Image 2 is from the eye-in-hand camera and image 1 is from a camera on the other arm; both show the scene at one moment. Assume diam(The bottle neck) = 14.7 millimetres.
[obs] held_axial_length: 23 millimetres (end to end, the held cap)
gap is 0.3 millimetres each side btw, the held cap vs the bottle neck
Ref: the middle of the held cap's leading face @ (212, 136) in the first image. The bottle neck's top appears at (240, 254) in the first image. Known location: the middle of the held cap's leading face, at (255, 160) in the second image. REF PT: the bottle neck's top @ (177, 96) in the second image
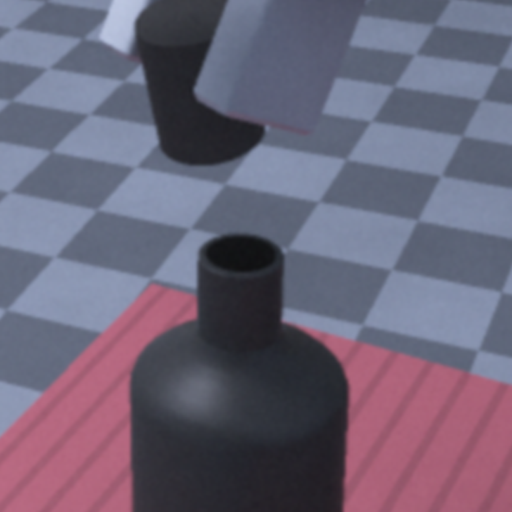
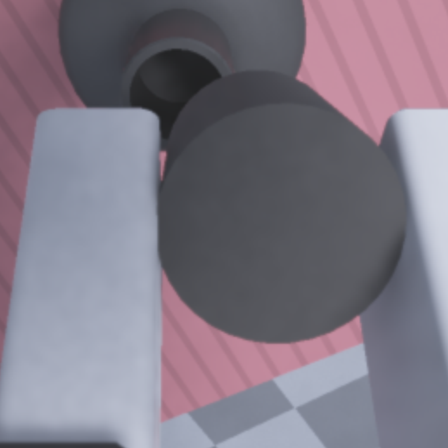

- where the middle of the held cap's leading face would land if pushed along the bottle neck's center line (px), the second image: (245, 97)
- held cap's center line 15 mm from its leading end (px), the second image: (269, 198)
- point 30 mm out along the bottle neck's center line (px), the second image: (169, 209)
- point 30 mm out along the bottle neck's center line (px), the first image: (243, 93)
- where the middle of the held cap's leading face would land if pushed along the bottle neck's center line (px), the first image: (211, 233)
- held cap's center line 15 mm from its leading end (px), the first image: (197, 60)
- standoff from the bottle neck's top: 18.9 mm
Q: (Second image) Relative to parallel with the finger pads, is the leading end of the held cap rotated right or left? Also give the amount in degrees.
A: right, 1 degree
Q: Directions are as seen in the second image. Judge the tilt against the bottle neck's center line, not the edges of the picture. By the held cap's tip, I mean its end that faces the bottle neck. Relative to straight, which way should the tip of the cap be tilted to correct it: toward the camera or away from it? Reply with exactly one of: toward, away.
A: toward
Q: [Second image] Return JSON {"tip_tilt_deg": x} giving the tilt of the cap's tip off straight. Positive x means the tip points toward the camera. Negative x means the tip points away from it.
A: {"tip_tilt_deg": -12}
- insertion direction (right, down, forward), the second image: [0.02, -0.46, 0.89]
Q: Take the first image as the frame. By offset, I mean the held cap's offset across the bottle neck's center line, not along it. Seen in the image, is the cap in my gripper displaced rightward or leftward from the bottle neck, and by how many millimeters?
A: Leftward, 5.0 mm
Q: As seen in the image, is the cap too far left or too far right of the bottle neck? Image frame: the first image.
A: Too far left
